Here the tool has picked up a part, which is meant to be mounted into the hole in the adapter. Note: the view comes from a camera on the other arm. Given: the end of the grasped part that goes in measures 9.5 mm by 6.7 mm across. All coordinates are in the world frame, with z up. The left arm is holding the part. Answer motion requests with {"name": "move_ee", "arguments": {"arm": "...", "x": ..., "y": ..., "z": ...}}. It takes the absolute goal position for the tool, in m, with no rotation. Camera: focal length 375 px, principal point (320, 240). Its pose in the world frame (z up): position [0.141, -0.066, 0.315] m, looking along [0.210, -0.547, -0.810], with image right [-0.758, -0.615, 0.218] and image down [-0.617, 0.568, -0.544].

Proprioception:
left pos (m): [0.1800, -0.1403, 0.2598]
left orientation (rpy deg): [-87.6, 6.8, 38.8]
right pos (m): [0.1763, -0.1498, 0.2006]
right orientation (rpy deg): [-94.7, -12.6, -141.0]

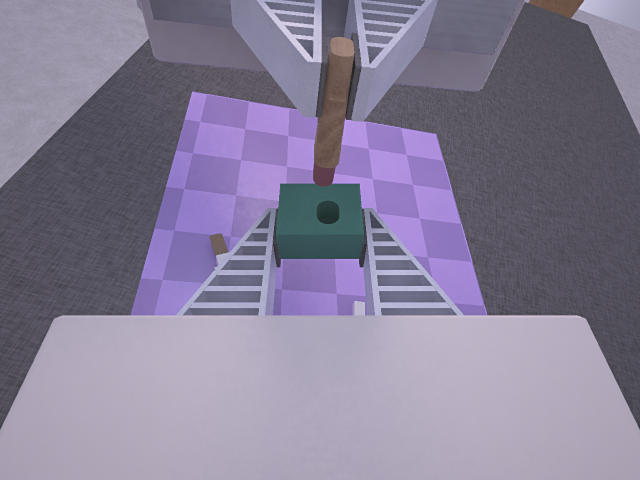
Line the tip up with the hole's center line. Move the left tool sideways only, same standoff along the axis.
{"name": "move_ee", "arguments": {"arm": "left", "x": 0.1763, "y": -0.1385, "z": 0.2603}}
